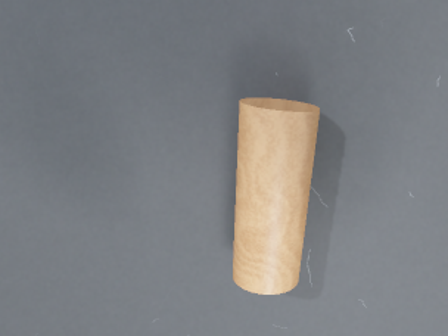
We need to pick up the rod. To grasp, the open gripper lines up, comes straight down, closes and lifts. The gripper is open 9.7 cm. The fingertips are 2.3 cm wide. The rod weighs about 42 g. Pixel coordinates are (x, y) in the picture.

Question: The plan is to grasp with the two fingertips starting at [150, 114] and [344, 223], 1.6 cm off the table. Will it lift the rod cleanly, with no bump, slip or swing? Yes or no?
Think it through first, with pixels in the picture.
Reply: Way in: clear.
The fingers overlap it by 1.7 cm from their tips.
Width at the pads: 4.1 cm
Once gripped, the pads press on it head-on.
Weight: about 42 g
Center of mass: [272, 198], 0.7 cm horizontally from the middle of where it's gripped
The pads can hold that.
Answer: Yes
